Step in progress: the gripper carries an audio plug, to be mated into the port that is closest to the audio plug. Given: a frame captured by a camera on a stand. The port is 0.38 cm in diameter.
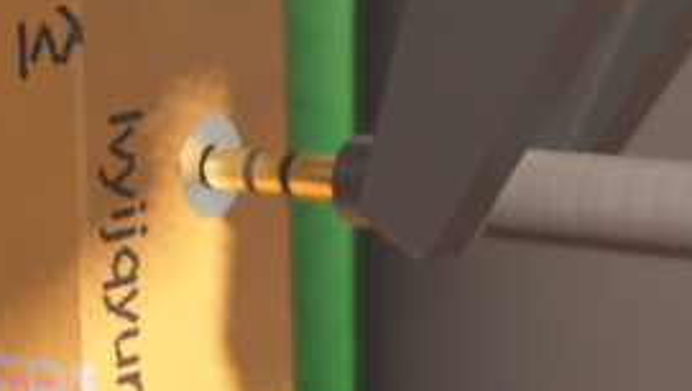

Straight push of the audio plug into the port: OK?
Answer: Yes. It's lined up and straight, so push it straight in.
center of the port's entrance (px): (211, 166)
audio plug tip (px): (212, 166)
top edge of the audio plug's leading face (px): (214, 152)
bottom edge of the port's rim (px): (209, 189)
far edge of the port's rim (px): (224, 167)
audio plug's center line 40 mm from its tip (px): (652, 207)
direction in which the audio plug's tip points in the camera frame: [-0.72, -0.06, 0.69]
